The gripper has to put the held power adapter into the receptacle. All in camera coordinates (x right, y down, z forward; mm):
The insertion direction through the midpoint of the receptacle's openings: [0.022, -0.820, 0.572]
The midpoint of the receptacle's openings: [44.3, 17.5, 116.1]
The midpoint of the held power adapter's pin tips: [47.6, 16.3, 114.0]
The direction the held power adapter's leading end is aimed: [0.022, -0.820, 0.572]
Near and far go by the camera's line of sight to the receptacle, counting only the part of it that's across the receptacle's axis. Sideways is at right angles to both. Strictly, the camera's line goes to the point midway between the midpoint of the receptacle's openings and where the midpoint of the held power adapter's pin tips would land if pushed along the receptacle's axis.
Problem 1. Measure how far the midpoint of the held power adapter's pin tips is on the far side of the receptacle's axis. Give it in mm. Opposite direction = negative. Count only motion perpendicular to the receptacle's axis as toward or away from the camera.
-1

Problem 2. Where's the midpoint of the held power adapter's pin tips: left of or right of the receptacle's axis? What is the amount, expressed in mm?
4 mm right

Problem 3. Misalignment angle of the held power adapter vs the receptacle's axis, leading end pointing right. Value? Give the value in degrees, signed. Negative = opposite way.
0.0
